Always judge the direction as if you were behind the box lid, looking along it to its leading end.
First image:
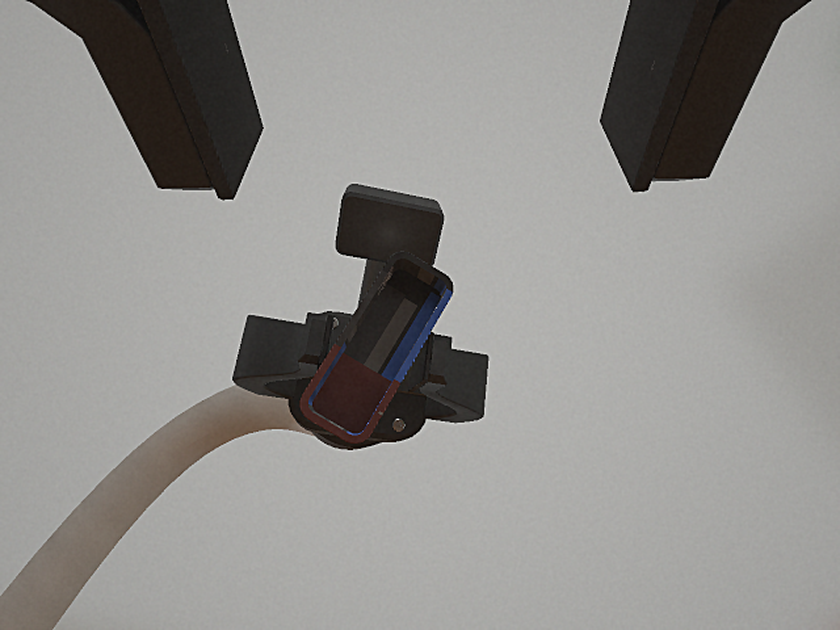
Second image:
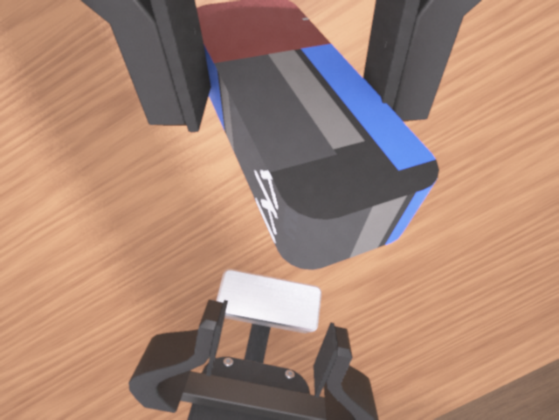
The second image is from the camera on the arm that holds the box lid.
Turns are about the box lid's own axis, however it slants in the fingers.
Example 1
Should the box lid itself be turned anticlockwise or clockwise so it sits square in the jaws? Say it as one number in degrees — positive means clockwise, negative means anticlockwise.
22

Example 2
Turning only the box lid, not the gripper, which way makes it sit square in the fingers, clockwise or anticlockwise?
clockwise
